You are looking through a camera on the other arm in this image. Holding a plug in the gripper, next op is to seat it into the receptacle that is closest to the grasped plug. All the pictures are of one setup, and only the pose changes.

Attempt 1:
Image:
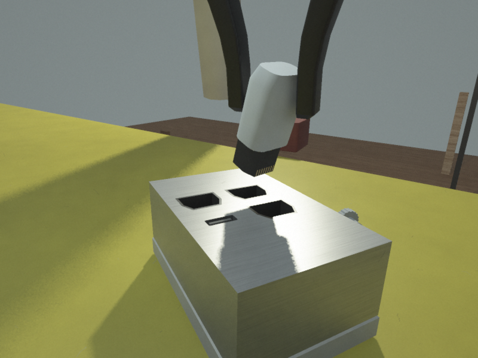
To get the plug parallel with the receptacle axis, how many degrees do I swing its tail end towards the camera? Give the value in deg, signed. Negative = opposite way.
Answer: -18
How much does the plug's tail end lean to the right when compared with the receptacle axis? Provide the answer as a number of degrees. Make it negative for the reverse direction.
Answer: 11

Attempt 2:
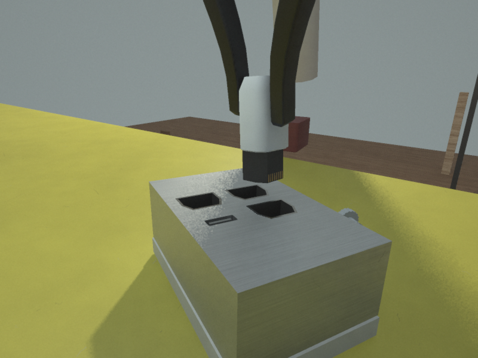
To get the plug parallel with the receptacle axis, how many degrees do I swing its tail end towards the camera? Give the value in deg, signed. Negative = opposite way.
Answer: 5
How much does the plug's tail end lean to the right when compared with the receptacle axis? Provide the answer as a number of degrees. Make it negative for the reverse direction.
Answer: -3
